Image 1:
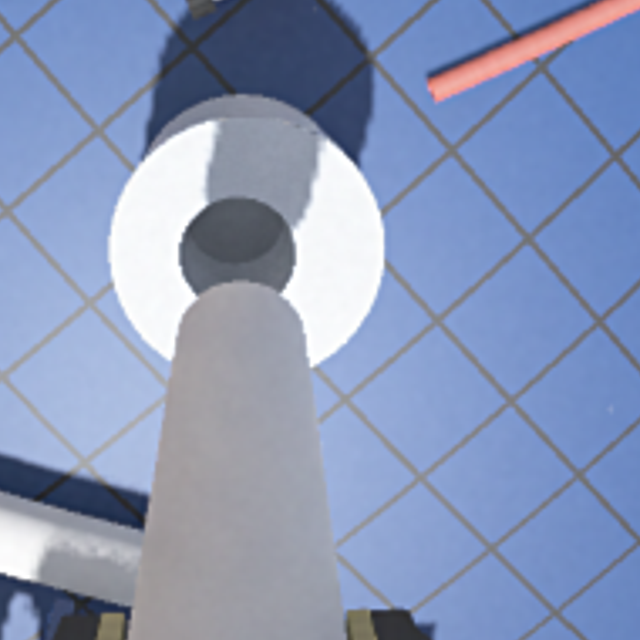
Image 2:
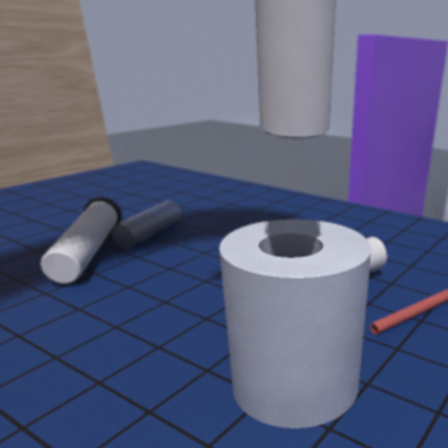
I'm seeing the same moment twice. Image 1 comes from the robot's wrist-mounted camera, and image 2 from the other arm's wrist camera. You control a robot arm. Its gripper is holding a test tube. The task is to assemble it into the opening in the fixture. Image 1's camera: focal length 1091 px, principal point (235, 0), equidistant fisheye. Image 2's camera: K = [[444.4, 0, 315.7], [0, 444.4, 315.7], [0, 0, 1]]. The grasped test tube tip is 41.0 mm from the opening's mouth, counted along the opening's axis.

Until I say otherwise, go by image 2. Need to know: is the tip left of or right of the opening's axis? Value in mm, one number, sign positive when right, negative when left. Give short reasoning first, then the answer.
Tip at (294, 129), opening at (291, 244)
Gap along the axis ≈ 41.0 mm
Pushed straight in, it lands at (295, 250)
Its miss has a component of 4.0 px right
Scale that way ≈ 2.72 px/mm
Offset = 4.0 / 2.72 = 1.5 mm
Answer: 1.5
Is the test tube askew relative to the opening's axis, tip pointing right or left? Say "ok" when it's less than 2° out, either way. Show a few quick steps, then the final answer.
Tip at (294, 129)
30 mm back along its center line: (295, 15)
If it were straight, that would be at (294, 14)
The difference has a component of 0.8 px right
At about 3.61 px/mm, that's 0.8 / 3.61 = 0.2 mm
Its rear end leans asin(0.2 / 30) = 0° that way
Answer: ok
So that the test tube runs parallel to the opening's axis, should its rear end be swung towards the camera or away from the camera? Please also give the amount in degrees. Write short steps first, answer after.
If it were straight, the test tube would be seen about 82° from end-on
It's seen about 75° from end-on
Its rear end leans 82 - 75 = 7° towards the camera, so its tip points away from the camera
Answer: away, 7°
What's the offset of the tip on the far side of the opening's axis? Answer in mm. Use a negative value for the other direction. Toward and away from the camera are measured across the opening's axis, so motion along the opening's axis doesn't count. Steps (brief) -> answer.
Image 2: tip at (294, 129), opening at (291, 244)
Image 1: tip at (241, 339), opening at (237, 255)
Let g be the gap along the axis, d the offset away from image 2's camera, and s the offset to the right in image 2
s ≈ 1.5 mm
In image 2 it looks 35.9 mm out along the axis: 0.93 g + 0.37 d = 35.9
In image 1 it looks 14.4 mm out along the axis: 0.21 g - 0.94 d + 0.28 s = 14.4
Solving: g = 40.9 mm, d = -5.7 mm
Answer: -5.7
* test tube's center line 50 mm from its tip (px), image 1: (239, 490)
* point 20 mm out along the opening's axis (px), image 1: (238, 277)
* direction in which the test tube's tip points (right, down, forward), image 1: [0.01, -0.09, 1.00]
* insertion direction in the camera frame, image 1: [-0.01, 0.02, 1.00]
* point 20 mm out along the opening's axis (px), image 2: (290, 191)
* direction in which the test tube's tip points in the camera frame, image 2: [-0.04, 0.79, 0.61]
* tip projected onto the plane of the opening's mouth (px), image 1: (238, 283)
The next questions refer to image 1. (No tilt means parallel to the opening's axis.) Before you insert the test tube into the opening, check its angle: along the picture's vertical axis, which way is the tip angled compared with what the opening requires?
Up
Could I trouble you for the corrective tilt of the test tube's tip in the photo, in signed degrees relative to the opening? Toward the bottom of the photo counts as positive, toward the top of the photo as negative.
+7°
